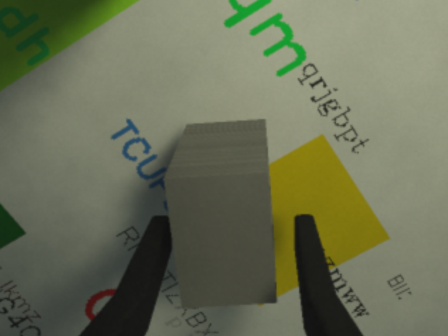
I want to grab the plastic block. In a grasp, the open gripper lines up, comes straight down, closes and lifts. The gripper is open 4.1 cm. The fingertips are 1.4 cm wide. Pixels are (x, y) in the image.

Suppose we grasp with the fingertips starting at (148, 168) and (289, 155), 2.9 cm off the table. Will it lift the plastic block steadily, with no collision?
Yes
